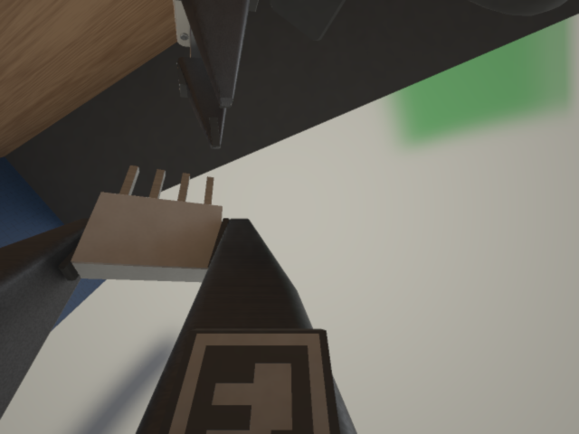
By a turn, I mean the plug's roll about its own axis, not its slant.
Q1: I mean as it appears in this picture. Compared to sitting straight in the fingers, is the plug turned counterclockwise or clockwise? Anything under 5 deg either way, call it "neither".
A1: Clockwise
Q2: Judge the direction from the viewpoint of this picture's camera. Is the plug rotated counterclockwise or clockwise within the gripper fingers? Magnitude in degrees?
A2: Clockwise, 17.4 deg
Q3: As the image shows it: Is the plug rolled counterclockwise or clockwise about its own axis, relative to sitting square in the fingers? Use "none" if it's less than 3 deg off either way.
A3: Clockwise
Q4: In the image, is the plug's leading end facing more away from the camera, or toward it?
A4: Away
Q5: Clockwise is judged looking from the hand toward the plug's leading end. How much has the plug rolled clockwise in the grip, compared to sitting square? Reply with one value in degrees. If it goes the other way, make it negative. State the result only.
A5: 17.4
